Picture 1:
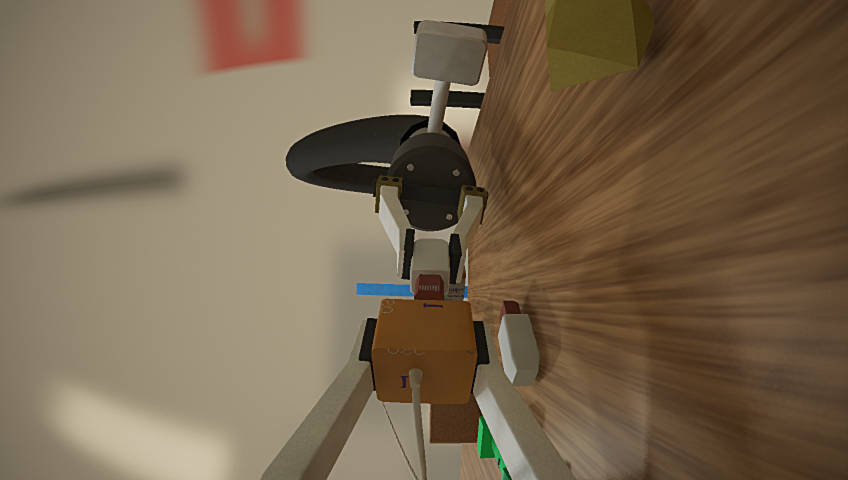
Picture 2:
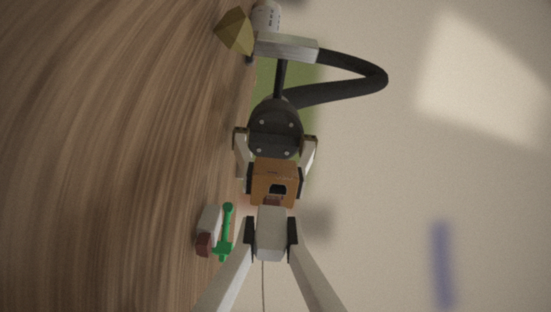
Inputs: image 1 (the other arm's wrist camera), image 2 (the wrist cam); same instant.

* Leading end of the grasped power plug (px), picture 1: (428, 299)
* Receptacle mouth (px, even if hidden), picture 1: (418, 321)
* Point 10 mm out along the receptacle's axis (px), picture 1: (419, 305)
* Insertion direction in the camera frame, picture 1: [-0.02, 0.50, -0.87]
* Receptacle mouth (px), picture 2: (278, 189)
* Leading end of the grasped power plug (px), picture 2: (272, 200)
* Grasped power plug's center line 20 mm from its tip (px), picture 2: (271, 220)
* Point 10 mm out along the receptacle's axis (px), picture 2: (278, 197)
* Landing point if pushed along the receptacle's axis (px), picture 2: (272, 188)
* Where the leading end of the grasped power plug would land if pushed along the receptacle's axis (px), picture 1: (428, 321)
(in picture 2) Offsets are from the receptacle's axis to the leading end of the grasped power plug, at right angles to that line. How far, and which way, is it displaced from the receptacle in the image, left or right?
4 mm left
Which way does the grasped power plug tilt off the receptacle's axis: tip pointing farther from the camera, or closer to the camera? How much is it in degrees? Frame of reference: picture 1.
1° closer
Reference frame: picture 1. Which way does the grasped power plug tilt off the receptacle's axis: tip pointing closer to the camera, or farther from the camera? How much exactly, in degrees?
1° closer
